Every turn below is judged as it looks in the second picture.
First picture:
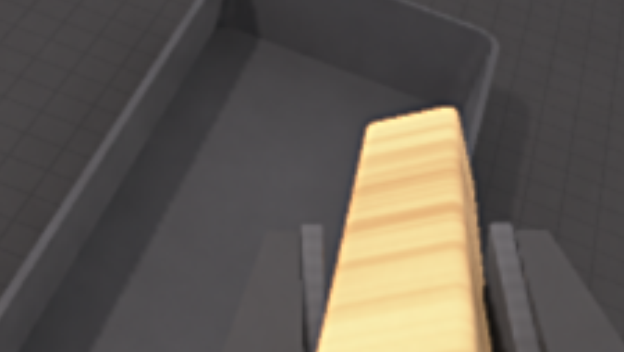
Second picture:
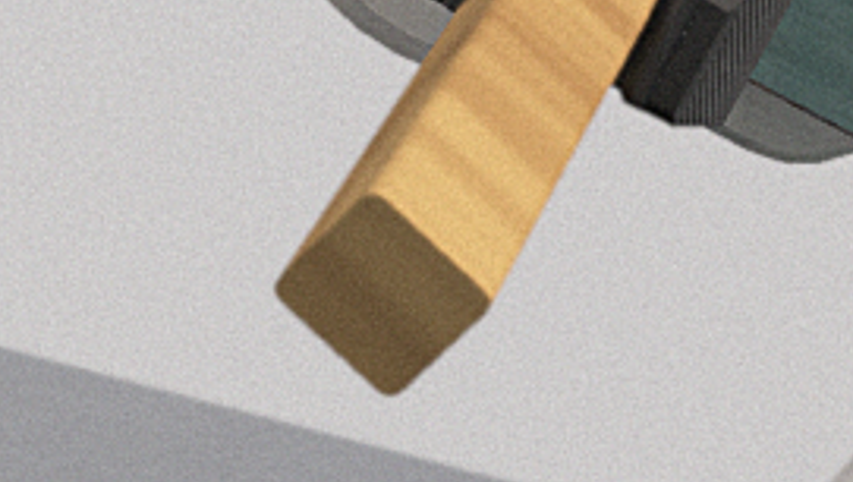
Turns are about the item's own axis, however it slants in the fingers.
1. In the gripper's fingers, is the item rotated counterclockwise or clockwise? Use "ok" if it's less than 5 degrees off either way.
clockwise
